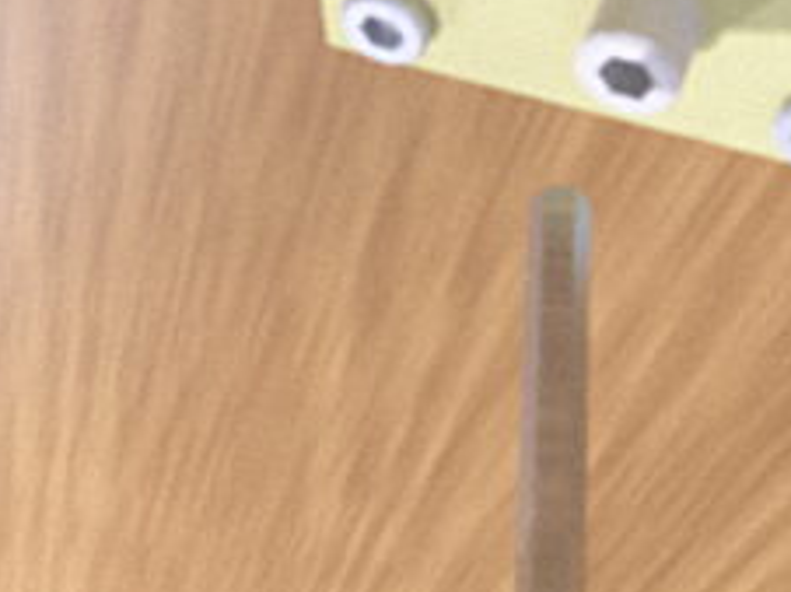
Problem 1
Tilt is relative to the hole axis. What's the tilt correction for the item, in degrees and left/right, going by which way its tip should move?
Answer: 16° right
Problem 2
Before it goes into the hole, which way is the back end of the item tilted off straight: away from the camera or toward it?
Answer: The back end is tilted 7° toward the camera.
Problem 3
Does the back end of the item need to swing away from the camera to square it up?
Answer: Yes
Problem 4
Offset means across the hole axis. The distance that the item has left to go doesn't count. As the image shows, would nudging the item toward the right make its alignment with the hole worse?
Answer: No
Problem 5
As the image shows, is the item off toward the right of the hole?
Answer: No
